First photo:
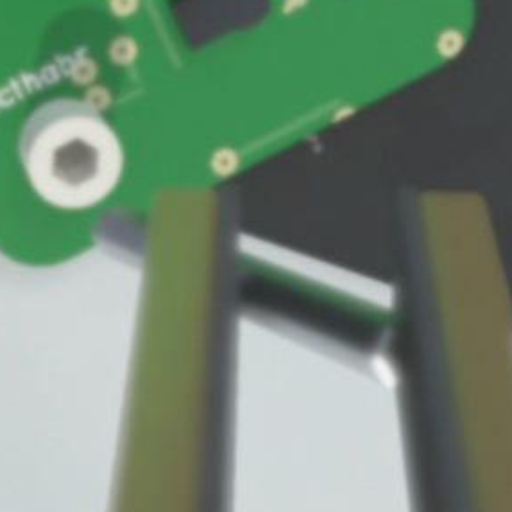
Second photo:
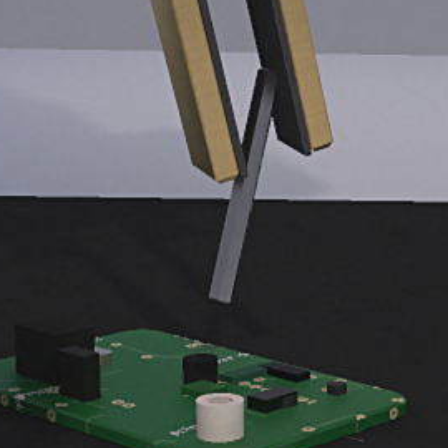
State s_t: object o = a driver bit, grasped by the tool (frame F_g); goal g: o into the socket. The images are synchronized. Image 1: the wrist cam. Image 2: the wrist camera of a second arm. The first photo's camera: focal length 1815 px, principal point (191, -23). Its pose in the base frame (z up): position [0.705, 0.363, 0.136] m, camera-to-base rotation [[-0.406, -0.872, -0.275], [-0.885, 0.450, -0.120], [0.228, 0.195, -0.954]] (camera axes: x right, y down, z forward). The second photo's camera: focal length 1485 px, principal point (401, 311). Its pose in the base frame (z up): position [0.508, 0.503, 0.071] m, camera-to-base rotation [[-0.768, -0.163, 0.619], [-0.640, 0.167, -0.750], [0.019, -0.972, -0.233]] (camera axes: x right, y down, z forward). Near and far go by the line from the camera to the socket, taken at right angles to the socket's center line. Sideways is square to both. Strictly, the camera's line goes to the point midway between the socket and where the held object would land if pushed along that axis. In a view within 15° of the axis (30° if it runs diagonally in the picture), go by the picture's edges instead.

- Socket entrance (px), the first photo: (75, 162)
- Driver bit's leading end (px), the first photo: (113, 229)
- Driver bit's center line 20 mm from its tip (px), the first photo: (268, 295)
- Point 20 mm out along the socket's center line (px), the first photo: (127, 254)
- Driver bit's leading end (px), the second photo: (220, 301)
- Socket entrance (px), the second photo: (219, 399)
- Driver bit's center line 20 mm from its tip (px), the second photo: (249, 163)
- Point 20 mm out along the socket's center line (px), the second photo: (218, 264)
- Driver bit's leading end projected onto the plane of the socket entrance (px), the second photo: (221, 400)
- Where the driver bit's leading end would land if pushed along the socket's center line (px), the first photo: (76, 164)
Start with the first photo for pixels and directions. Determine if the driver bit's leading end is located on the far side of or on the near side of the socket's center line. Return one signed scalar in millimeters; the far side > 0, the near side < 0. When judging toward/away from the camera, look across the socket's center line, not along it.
0
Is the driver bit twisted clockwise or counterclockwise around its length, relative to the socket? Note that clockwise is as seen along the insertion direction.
Clockwise
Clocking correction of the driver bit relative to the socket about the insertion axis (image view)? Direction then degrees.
CCW 24 deg
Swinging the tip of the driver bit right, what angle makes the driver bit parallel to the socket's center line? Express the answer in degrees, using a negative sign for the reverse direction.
+17
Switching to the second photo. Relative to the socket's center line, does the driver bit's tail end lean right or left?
Right
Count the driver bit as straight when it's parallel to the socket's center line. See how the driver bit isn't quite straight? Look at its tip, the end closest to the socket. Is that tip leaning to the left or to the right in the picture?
Left
